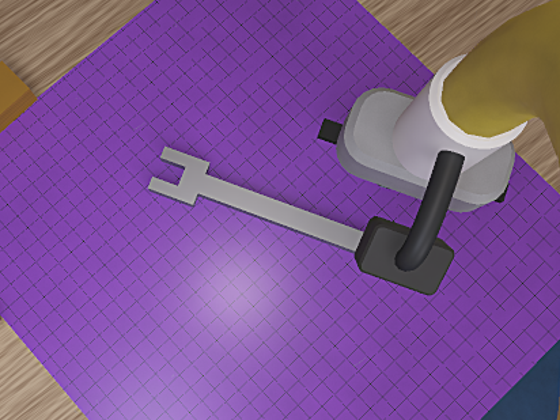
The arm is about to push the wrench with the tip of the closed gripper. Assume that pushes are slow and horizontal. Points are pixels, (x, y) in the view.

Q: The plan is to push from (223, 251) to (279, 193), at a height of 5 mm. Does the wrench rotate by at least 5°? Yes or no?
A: No
